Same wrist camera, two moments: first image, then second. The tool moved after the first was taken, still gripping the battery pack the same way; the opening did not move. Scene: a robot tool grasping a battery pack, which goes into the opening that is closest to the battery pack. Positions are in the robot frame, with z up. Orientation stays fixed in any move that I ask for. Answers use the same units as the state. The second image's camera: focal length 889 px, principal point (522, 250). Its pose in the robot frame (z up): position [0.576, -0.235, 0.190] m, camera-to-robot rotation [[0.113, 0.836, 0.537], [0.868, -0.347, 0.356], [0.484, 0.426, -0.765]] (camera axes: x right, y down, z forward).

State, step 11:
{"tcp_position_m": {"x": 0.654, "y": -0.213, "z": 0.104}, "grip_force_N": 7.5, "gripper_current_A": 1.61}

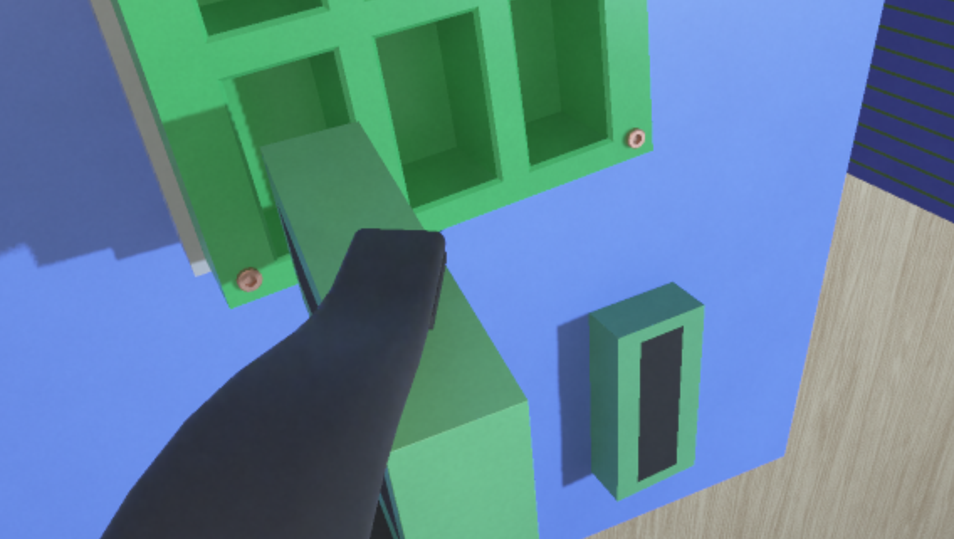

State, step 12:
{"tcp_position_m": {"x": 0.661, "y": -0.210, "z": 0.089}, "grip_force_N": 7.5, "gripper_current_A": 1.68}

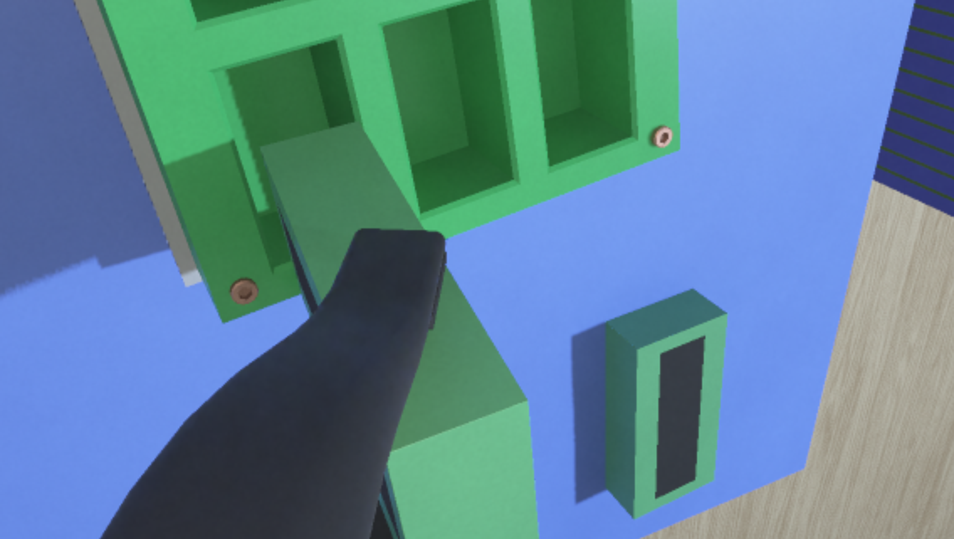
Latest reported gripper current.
1.68 A

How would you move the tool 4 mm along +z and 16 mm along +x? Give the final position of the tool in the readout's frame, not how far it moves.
{"x": 0.677, "y": -0.210, "z": 0.093}

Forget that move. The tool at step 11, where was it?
{"x": 0.654, "y": -0.213, "z": 0.104}

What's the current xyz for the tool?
{"x": 0.661, "y": -0.210, "z": 0.089}
